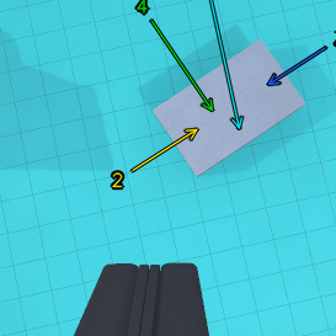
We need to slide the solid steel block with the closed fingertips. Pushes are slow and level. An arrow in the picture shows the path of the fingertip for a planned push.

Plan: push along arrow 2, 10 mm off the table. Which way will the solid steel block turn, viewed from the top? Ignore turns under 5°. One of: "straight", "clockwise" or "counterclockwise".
straight
